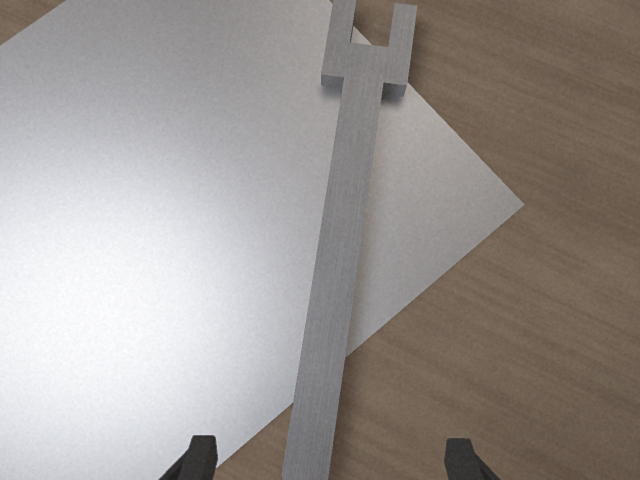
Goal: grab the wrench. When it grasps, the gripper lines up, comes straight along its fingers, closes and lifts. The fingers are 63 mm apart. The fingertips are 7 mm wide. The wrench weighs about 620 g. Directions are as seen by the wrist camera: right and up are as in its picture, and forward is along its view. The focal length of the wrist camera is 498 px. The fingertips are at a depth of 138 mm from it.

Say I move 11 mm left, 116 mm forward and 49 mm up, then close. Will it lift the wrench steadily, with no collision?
No

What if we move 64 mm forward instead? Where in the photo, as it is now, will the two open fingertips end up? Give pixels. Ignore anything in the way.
[249, 381] and [405, 382]

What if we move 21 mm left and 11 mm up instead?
[142, 408] and [368, 411]

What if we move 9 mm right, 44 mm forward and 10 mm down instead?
[267, 424] and [440, 426]
